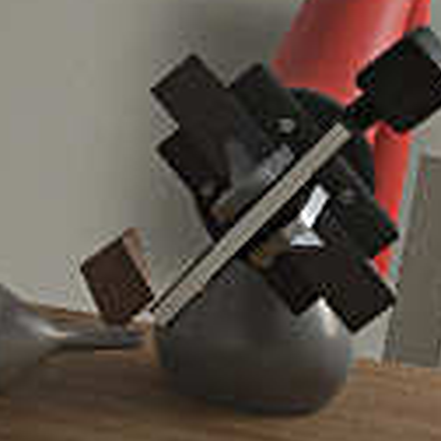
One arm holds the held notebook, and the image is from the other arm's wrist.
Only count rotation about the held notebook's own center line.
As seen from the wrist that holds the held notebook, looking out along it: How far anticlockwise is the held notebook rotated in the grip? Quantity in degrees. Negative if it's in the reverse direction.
-6.1
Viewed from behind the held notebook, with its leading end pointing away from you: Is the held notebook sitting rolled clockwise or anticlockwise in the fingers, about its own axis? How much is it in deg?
6.1 degrees clockwise
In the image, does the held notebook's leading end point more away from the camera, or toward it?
Toward
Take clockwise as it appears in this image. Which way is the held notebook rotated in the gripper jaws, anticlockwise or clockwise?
Anticlockwise
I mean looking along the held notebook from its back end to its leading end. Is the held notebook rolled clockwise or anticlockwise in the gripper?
Clockwise
